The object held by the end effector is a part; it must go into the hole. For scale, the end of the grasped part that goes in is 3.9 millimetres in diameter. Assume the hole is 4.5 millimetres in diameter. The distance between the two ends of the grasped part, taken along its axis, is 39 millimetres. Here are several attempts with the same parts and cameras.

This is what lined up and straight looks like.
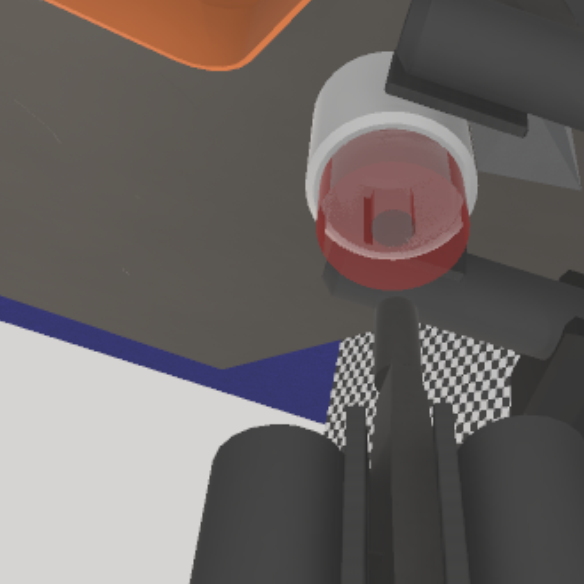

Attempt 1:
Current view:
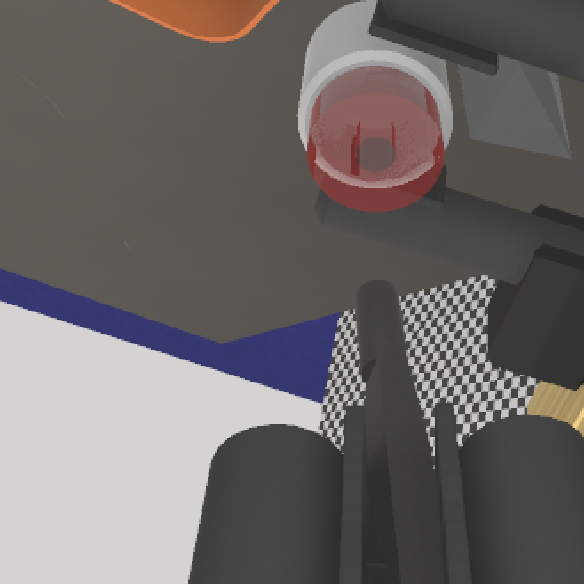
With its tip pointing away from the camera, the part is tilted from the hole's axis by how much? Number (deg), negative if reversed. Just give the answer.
-6

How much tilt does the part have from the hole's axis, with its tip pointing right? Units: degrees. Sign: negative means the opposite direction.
-4
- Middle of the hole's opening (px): (375, 155)
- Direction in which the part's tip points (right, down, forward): [-0.11, -0.66, 0.74]
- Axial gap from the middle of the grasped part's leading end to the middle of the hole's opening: 27.3 mm

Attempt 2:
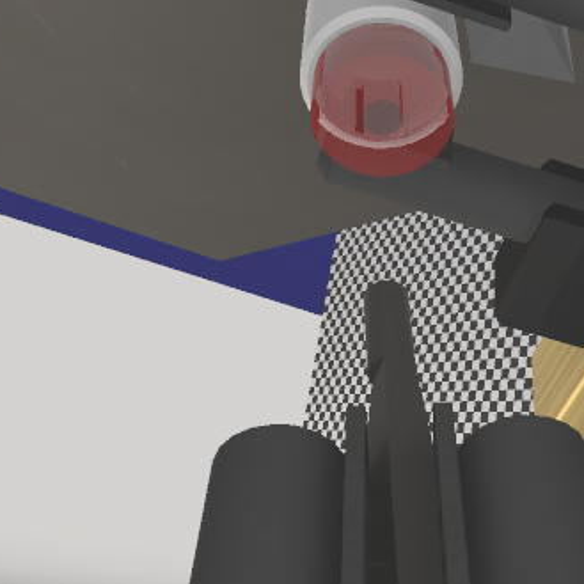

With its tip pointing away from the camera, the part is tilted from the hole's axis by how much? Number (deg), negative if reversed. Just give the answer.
0

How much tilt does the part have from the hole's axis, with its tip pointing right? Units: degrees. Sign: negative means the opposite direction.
-2
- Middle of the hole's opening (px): (382, 118)
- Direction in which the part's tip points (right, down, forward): [-0.07, -0.66, 0.75]
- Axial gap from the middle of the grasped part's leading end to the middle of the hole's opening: 25.8 mm

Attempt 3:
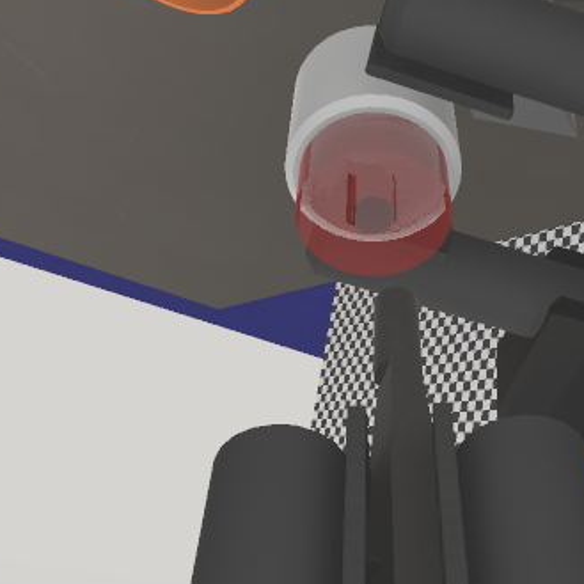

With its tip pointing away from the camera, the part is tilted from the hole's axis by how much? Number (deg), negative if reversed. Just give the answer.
0

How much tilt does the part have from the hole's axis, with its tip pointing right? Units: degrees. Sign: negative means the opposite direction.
0
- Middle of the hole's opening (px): (374, 216)
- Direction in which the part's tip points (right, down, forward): [-0.04, -0.63, 0.78]
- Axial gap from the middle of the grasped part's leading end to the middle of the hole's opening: 12.6 mm

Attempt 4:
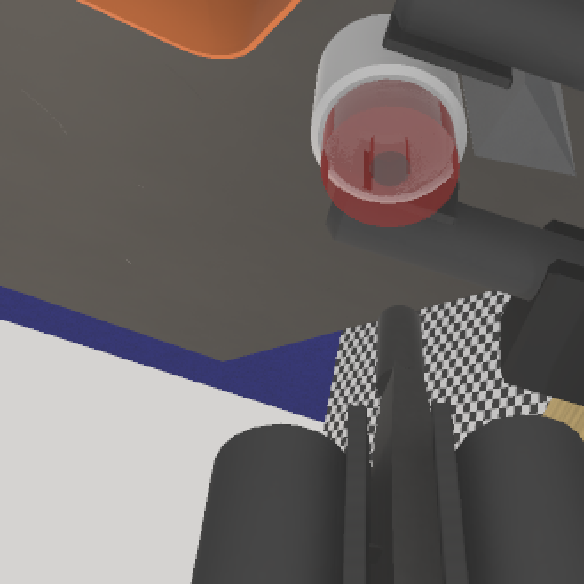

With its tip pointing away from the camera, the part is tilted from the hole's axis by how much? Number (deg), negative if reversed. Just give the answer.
3

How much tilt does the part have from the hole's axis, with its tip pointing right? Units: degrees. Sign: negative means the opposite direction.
1
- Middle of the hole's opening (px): (390, 169)
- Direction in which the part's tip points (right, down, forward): [-0.02, -0.52, 0.85]
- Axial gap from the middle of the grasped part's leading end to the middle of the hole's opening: 25.5 mm

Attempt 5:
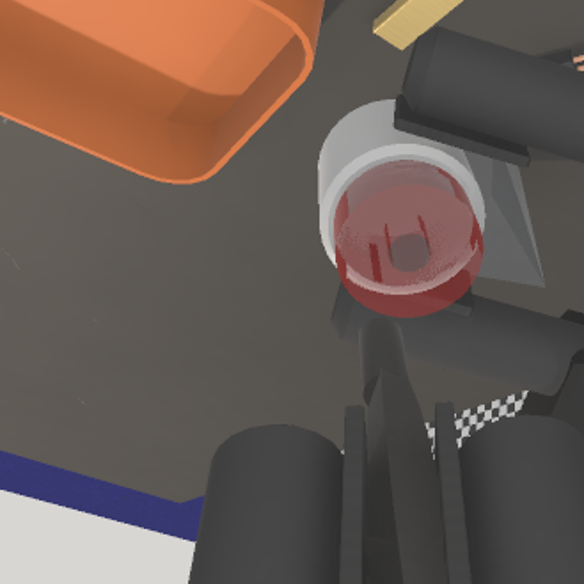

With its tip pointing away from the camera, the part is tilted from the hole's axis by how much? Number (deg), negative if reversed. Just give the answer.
0

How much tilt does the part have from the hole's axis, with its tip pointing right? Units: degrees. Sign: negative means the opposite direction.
0
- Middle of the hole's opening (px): (410, 253)
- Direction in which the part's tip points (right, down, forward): [-0.10, -0.46, 0.88]
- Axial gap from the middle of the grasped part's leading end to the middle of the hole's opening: 14.5 mm

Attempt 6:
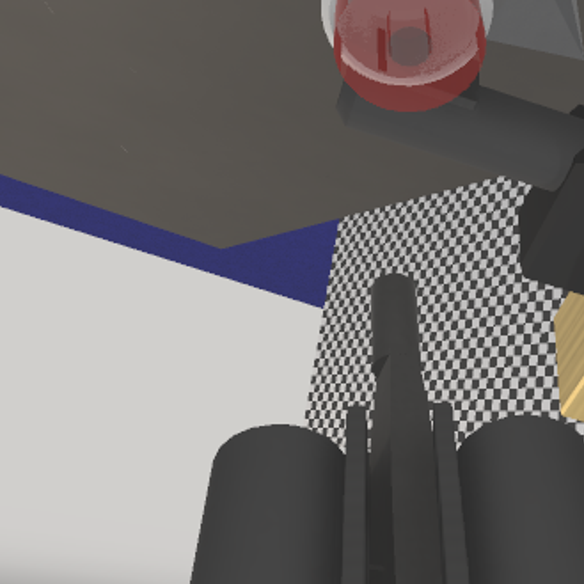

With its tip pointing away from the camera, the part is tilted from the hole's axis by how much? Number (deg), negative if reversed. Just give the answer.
-3

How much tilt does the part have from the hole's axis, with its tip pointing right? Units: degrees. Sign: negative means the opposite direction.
0
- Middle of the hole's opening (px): (409, 47)
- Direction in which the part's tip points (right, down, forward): [-0.05, -0.70, 0.71]
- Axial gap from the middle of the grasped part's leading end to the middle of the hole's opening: 25.8 mm
